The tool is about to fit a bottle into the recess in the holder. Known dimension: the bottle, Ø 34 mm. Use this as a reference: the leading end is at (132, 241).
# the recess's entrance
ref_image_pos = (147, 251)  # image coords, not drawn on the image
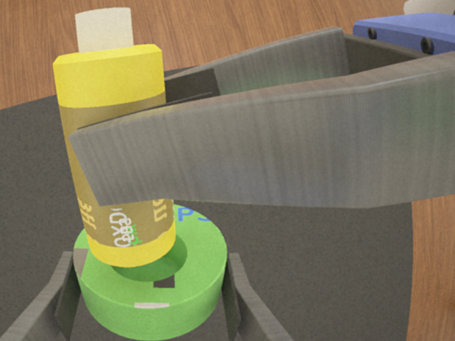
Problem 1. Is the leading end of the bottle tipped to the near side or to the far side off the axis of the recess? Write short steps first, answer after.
If it were straight, the bottle would be seen about 48° from end-on
It's seen about 53° from end-on
Its tail end leans 53 - 48 = 5° to the far side, so its leading end points to the near side
Answer: Near side

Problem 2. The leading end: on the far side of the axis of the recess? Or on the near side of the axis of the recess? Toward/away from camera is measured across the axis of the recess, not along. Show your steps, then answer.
Leading end at (132, 241), recess at (147, 251)
Gap along the axis ≈ 15.8 mm
Pushed straight in, it lands at (135, 268)
Its miss has a component of 16.1 px to the near side
Scale that way ≈ 1.59 px/mm
Offset = 16.1 / 1.59 = 10.1 mm
Answer: Near side

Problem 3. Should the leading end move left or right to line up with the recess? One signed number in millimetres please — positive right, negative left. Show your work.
Leading end at (132, 241), recess at (147, 251)
Gap along the axis ≈ 15.8 mm
Pushed straight in, it lands at (135, 268)
Its miss has a component of 13.3 px left
Scale that way ≈ 2.28 px/mm
Offset = 13.3 / 2.28 = 5.8 mm
Answer: 5.8

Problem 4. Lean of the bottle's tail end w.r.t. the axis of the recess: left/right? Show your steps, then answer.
Leading end at (132, 241)
50 mm back along its center line: (114, 117)
If it were straight, that would be at (124, 120)
The difference has a component of 10.2 px left
At about 3.12 px/mm, that's 10.2 / 3.12 = 3.3 mm
Its tail end leans asin(3.3 / 50) = 4° that way, so its leading end points right
Answer: Left

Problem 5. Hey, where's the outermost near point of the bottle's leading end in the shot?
(133, 266)

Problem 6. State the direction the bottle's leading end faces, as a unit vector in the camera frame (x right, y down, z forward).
[0.07, 0.92, 0.39]
